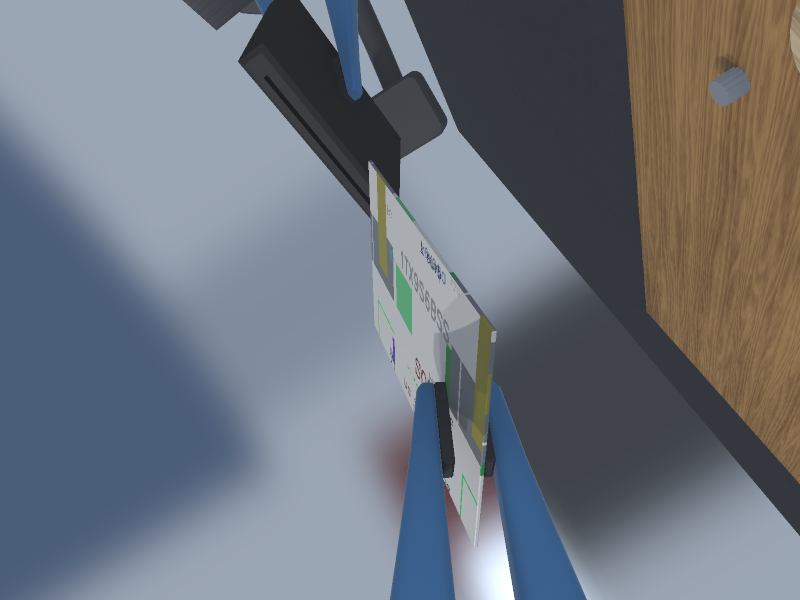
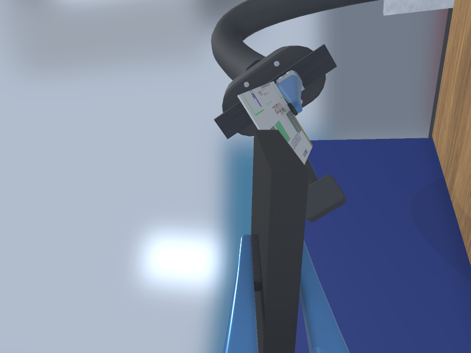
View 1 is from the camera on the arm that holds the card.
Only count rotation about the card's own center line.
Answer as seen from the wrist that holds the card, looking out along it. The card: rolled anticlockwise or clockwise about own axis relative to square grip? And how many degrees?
Anticlockwise, 1°
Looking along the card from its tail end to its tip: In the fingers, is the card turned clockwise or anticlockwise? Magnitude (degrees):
Anticlockwise, 1°
